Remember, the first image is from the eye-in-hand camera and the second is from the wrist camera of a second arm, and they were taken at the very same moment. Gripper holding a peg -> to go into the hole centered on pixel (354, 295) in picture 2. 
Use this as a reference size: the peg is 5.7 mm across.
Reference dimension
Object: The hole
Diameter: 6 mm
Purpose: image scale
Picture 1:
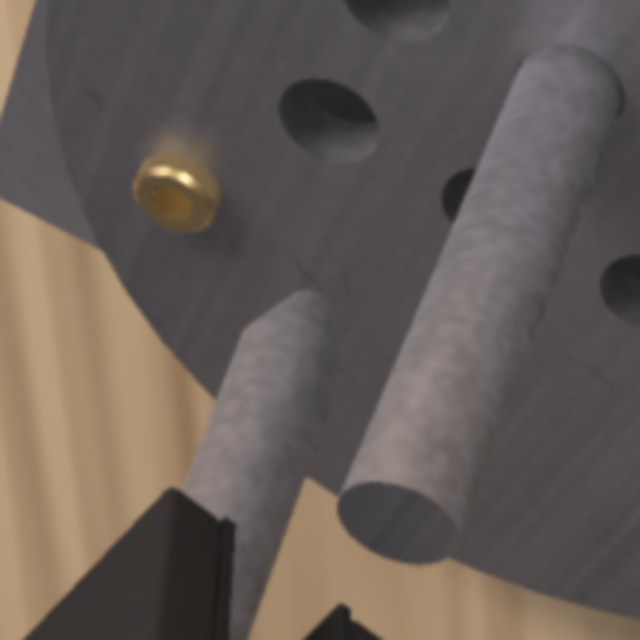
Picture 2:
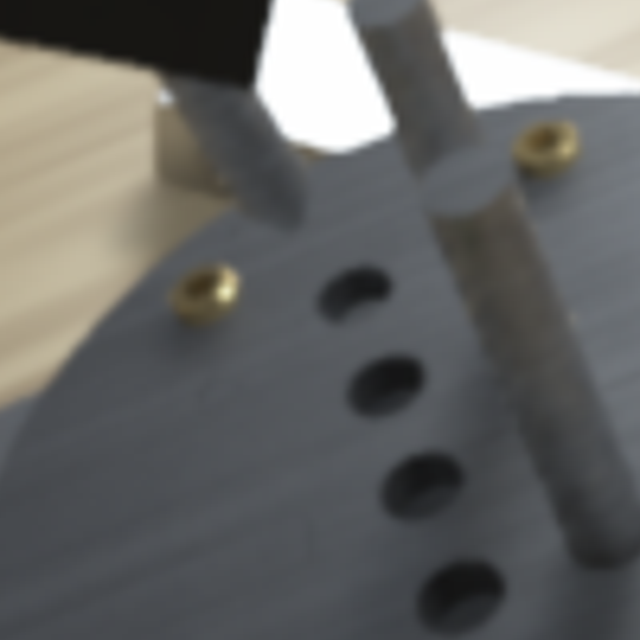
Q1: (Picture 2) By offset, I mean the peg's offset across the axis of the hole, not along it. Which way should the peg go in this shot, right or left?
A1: It should go right.

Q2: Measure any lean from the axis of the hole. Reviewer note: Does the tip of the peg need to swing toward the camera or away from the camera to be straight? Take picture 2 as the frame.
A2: The tip needs to swing 3.6° toward the camera.

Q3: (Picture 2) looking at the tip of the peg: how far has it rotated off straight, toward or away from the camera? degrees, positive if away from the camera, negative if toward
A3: +3.6°

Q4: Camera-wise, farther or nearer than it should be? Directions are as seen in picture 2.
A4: Nearer

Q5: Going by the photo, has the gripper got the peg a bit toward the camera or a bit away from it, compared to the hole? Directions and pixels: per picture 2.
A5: A bit toward the camera, 3 mm.

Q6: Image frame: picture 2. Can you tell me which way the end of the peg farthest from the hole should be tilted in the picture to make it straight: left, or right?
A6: Right

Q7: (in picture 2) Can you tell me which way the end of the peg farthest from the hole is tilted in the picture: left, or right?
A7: Left
